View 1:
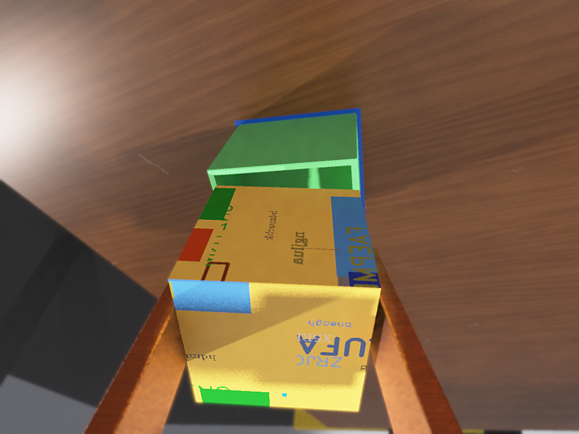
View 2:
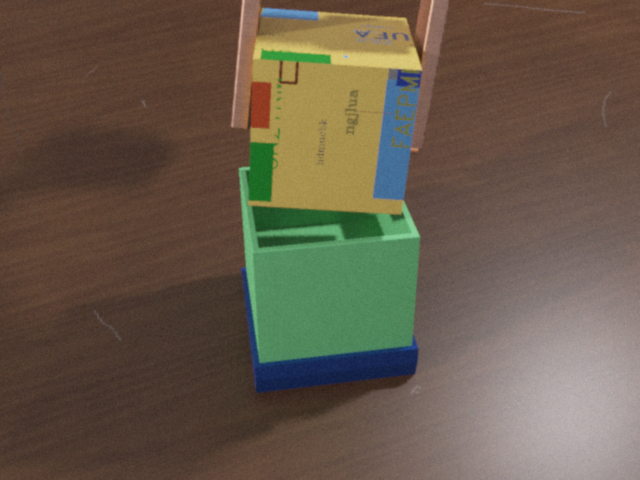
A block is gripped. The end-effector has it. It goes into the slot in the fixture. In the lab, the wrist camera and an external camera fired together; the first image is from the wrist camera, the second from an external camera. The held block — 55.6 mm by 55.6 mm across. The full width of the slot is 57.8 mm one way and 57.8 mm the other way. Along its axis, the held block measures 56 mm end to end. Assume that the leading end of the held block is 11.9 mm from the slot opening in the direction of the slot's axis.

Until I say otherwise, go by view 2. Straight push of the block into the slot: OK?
Not yet. Tilt the block's back end 5° to the left and 3° nearer to the camera, pivoting on its leading end. Roll it 9° anticlockwise, as seen from its back end. Shift the block 0.9 mm further from the camera. Then push it straight in.

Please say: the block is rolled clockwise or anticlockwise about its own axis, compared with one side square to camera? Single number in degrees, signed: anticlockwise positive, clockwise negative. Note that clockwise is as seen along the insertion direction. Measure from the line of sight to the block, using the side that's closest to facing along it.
3
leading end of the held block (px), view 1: (286, 245)
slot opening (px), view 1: (290, 227)
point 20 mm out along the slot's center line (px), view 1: (283, 256)
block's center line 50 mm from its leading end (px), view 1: (276, 339)
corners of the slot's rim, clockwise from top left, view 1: (213, 175), (351, 165), (358, 273), (243, 275)
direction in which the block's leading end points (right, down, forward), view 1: [0.06, -0.53, 0.84]
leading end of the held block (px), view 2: (324, 175)
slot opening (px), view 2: (323, 199)
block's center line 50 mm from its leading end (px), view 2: (334, 51)
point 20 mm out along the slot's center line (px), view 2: (323, 155)
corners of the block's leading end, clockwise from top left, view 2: (256, 140), (389, 148), (401, 215), (248, 205)
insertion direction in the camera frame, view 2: [0.01, 0.82, 0.57]
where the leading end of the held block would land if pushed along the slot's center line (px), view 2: (324, 200)
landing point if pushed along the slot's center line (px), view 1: (290, 229)

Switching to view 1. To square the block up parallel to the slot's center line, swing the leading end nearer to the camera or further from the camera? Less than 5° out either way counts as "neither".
neither

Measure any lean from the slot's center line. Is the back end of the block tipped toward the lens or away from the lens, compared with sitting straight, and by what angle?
Toward the lens, 4°
